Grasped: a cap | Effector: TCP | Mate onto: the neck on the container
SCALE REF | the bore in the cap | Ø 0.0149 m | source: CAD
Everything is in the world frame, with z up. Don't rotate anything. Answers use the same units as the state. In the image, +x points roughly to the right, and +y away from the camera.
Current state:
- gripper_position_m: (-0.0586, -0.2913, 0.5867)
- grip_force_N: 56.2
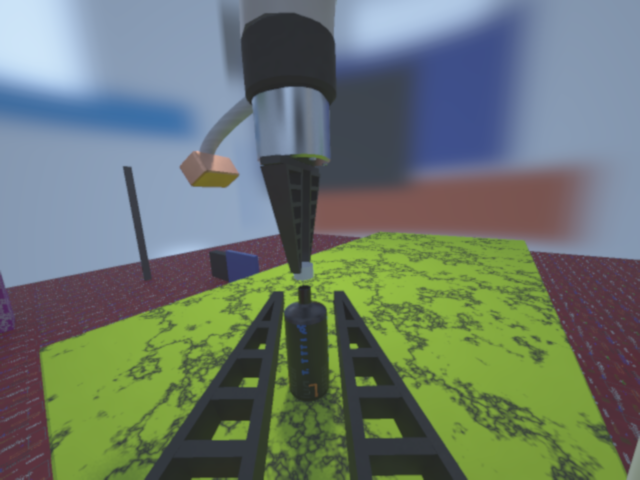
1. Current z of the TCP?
0.5867

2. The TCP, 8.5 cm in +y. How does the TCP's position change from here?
(0.0000, 0.0850, 0.0000)

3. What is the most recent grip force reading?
56.2 N
